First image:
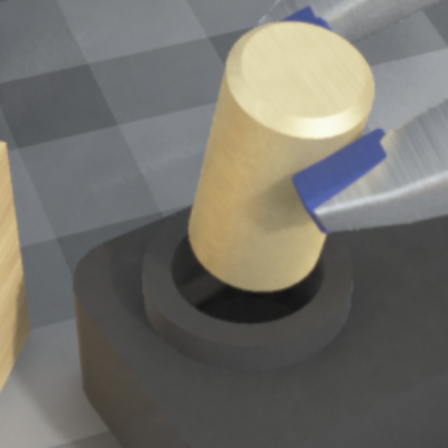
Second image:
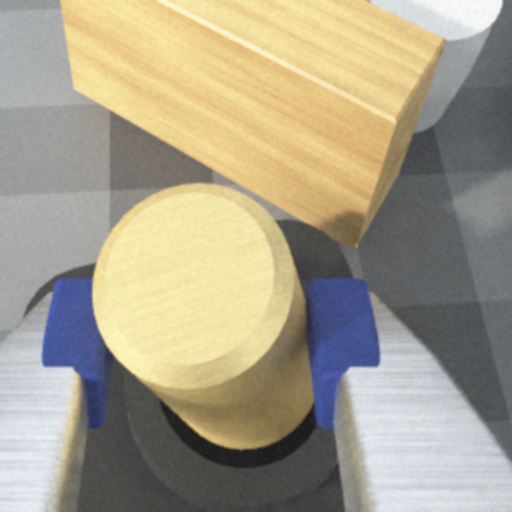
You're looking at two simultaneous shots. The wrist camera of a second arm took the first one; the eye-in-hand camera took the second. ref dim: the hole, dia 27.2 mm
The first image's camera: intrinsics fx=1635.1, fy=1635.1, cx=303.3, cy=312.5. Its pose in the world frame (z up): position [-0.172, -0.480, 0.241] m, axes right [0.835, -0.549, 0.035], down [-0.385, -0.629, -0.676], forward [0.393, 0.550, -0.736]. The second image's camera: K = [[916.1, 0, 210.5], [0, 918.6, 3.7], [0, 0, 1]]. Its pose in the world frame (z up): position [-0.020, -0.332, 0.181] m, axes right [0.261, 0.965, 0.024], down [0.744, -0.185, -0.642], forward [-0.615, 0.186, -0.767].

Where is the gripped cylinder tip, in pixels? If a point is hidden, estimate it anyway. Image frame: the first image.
(253, 242)
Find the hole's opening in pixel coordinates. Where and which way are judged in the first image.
(248, 267)
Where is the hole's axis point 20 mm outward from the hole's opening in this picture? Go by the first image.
(249, 183)
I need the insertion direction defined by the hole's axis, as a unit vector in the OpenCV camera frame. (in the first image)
[-0.04, 0.68, 0.74]
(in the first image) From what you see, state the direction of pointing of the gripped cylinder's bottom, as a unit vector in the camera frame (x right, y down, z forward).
[-0.19, 0.54, 0.82]
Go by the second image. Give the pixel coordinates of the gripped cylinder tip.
(245, 366)
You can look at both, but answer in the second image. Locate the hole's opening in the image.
(242, 373)
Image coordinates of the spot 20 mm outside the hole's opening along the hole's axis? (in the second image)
(249, 325)
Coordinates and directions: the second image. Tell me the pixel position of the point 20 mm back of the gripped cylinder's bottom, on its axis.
(224, 332)
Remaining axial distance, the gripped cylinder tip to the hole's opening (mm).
6 mm
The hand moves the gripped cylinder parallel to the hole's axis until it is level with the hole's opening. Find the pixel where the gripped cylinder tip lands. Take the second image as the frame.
(243, 379)
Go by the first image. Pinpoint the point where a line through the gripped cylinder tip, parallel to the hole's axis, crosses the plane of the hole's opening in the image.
(252, 265)
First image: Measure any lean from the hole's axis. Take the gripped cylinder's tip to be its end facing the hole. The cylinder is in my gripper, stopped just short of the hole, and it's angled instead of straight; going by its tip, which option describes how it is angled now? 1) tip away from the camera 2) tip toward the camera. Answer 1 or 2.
1
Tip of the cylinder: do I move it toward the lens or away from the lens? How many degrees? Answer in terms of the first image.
Toward the lens, 9°
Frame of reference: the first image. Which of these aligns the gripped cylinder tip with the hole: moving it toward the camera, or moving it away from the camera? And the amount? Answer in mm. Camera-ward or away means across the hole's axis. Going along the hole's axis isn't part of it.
0 mm
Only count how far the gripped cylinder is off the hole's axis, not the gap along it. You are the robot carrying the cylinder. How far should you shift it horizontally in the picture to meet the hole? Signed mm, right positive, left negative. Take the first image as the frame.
-1 mm
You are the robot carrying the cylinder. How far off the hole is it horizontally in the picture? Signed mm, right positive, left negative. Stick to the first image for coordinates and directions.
+1 mm
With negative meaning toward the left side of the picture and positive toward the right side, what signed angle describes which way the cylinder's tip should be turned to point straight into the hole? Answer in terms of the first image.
+9°
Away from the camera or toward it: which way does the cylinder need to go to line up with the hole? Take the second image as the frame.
away
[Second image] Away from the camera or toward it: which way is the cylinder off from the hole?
toward
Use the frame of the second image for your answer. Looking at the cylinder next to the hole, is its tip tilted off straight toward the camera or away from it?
Its tip is tilted off away from the camera.
